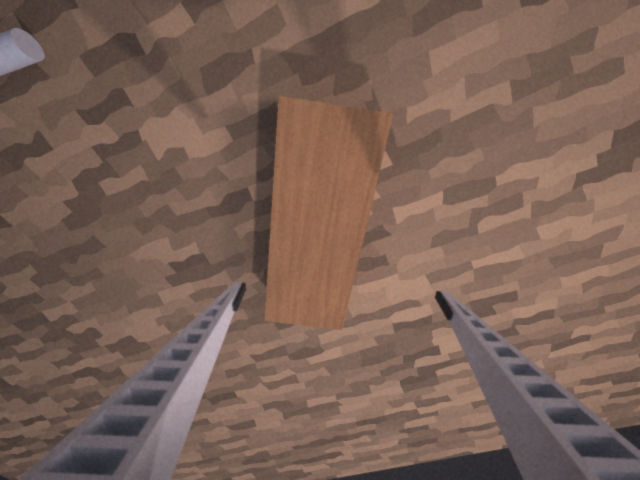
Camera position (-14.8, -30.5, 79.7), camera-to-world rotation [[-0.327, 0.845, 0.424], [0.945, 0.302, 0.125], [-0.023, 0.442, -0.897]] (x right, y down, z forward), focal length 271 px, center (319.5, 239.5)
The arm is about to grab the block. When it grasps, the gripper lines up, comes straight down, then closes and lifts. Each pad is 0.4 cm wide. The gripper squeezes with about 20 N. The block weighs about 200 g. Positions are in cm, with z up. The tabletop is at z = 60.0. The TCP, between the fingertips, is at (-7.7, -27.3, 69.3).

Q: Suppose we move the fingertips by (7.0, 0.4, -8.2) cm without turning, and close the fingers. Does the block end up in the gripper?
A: Yes
